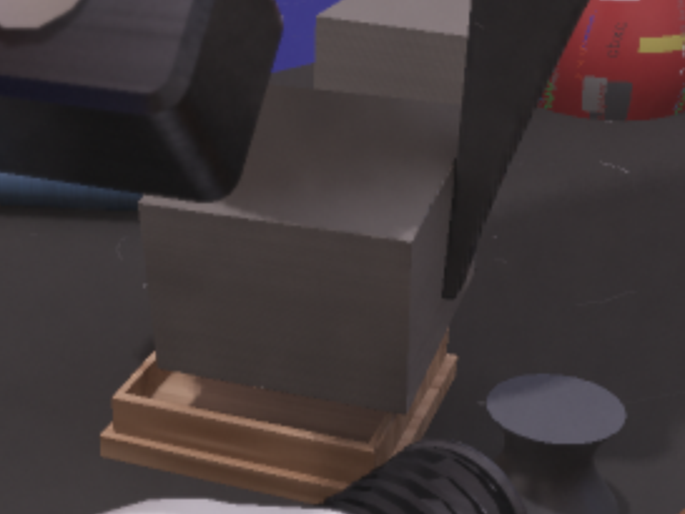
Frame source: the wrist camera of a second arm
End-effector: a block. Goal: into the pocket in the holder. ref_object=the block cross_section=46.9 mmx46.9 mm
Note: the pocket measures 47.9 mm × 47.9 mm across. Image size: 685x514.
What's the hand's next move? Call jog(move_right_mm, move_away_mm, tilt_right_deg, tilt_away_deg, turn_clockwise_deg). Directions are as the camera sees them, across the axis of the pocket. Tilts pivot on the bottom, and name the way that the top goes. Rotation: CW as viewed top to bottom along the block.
jog(-6.2, 3.2, 3, 7, 0)
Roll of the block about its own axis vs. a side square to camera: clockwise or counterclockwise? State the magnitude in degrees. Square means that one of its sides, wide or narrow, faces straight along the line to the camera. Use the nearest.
19.5 degrees clockwise
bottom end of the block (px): (320, 319)
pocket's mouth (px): (287, 358)
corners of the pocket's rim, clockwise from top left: (220, 287), (438, 325), (368, 443), (123, 393)
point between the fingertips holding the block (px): (319, 271)
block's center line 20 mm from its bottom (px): (318, 227)
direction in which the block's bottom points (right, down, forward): [0.08, 0.75, 0.66]
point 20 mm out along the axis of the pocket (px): (289, 264)
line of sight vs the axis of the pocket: 61.0 degrees
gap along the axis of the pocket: 10.2 mm
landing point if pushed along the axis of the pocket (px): (318, 367)
